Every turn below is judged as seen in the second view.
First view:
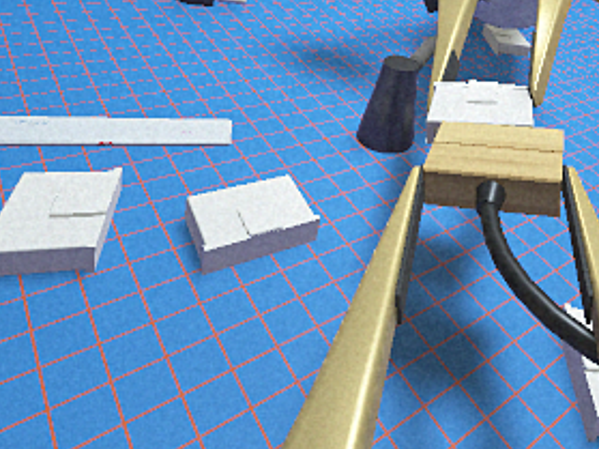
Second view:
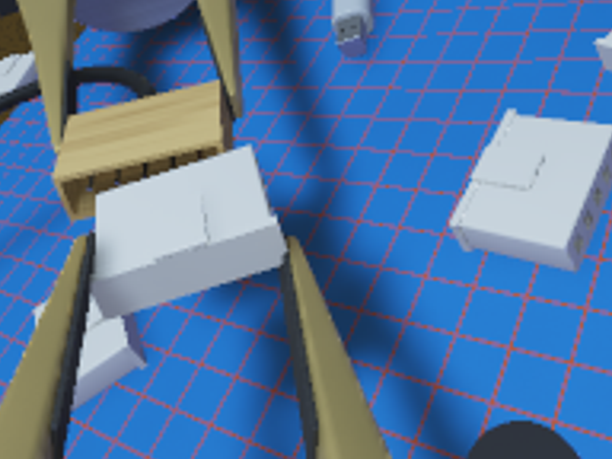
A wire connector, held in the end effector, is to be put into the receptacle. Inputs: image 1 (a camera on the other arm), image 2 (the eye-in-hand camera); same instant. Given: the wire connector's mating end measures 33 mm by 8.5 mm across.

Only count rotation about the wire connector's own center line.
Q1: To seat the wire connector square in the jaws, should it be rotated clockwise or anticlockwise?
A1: clockwise
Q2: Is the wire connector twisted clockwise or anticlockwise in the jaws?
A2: anticlockwise
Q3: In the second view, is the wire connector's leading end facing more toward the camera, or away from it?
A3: away
